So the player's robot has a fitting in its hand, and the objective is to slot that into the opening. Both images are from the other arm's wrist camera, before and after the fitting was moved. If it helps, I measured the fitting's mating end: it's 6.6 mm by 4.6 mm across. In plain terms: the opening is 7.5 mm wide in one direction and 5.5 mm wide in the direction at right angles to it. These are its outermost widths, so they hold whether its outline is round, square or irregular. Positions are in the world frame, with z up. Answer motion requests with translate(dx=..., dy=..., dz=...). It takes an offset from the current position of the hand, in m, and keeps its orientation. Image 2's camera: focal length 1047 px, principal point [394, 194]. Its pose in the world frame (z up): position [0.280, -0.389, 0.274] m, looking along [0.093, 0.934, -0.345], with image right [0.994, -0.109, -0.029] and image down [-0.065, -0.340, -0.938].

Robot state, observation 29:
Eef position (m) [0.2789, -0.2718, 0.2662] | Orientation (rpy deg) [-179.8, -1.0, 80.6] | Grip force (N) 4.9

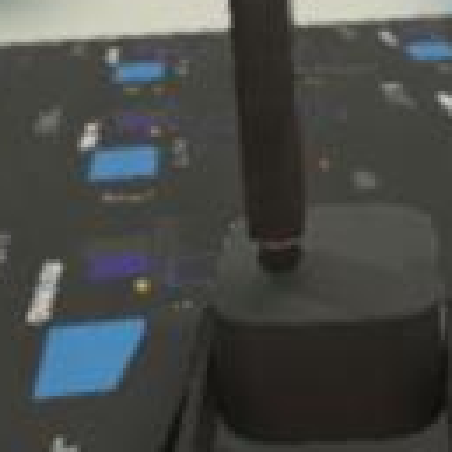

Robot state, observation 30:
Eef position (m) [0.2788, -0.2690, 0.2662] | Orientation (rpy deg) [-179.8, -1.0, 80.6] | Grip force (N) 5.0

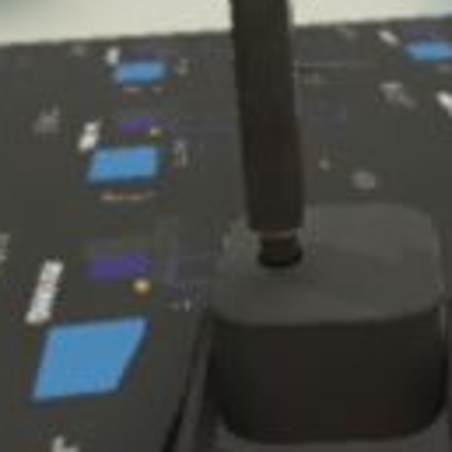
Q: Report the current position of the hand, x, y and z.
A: [0.2788, -0.2690, 0.2662]
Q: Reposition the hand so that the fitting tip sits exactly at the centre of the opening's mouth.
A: translate(dx=0.0000, dy=0.0000, dz=-0.0004)
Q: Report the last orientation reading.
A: [-179.8, -1.0, 80.6]
